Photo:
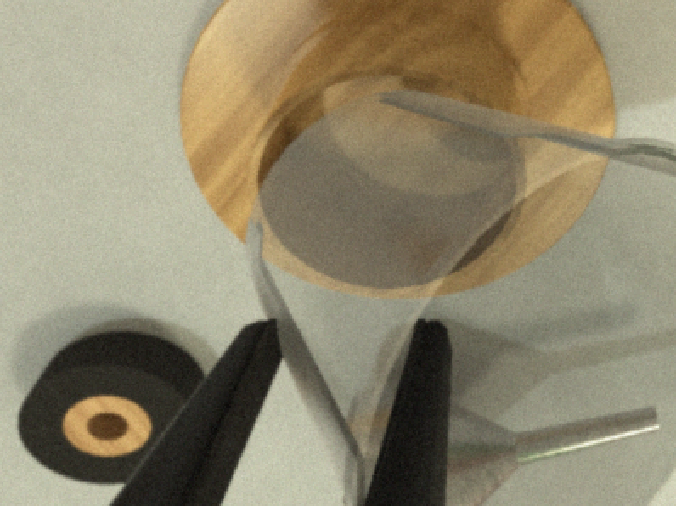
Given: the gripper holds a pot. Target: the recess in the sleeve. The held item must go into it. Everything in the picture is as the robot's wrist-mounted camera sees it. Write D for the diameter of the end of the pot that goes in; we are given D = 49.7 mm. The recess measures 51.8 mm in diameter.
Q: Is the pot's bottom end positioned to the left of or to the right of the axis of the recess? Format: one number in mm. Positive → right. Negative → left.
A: -0.8

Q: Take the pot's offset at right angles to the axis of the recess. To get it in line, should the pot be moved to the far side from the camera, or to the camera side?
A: To the far side from the camera, 3.1 mm.

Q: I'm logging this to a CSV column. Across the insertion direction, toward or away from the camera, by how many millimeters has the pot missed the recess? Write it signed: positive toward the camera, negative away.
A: 3.1

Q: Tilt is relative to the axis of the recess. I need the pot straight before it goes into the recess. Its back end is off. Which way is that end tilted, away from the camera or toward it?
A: Toward the camera.

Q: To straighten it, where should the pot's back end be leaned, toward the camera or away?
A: It should be leaned away from the camera.

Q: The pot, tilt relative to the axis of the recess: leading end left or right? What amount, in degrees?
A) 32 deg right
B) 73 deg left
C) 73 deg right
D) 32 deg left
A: D

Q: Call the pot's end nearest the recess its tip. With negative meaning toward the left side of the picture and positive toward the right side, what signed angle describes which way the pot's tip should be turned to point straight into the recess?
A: +32°
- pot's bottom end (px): [380, 214]
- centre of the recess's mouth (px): [391, 187]
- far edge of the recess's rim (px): [368, 287]
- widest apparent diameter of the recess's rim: 258 px
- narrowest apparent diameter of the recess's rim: 212 px
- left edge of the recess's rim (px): [258, 167]
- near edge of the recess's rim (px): [415, 78]
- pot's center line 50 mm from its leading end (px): [538, 337]
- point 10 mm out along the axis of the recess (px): [384, 215]
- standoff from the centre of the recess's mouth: 14.3 mm
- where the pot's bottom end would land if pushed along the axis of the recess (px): [389, 174]
